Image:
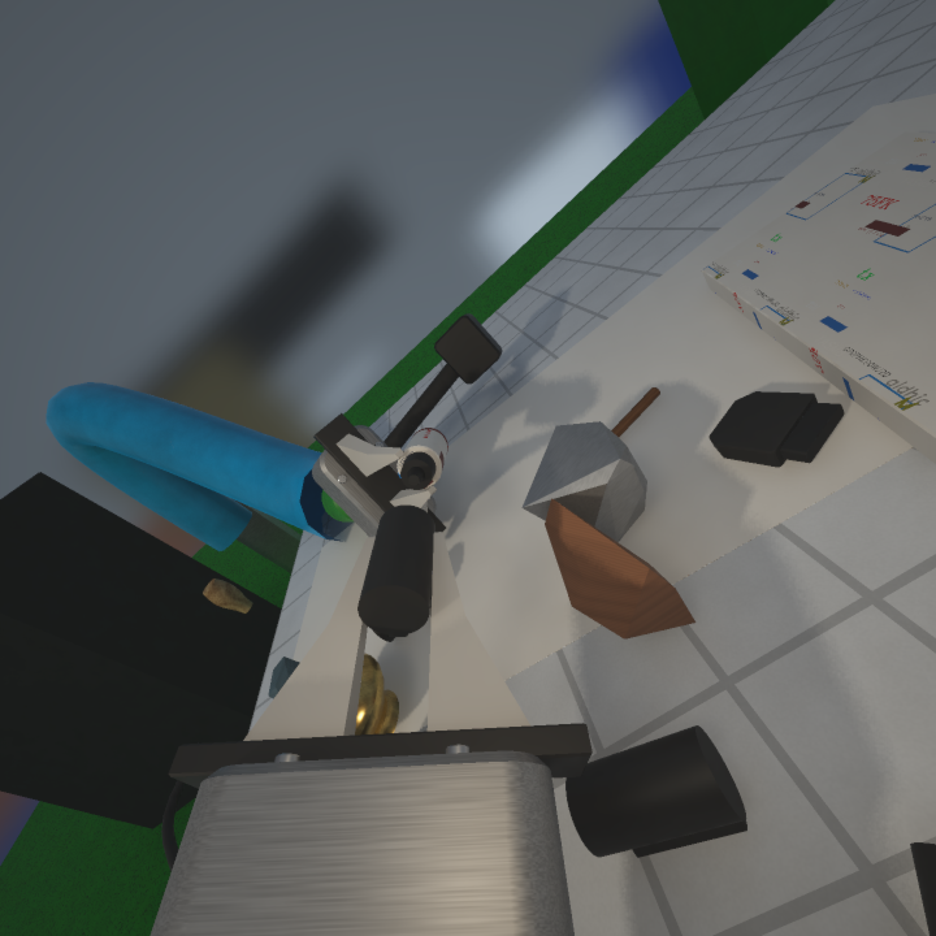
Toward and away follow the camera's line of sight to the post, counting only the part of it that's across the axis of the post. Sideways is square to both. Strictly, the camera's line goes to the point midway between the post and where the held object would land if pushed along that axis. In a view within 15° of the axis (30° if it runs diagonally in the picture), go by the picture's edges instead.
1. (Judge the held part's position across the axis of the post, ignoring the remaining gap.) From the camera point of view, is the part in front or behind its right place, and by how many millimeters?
Behind, 6.6 mm
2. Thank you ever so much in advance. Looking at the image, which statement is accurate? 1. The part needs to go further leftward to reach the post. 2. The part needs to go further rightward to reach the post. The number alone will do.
1
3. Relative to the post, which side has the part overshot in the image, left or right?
Right
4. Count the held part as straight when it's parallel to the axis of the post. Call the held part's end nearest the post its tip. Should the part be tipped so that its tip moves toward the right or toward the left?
Its tip should move toward the right.
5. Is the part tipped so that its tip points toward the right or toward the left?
Its tip points toward the left.
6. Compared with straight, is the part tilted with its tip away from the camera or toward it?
It's tilted with its tip toward the camera.
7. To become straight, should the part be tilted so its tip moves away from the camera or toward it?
It should be tilted so its tip moves away from the camera.
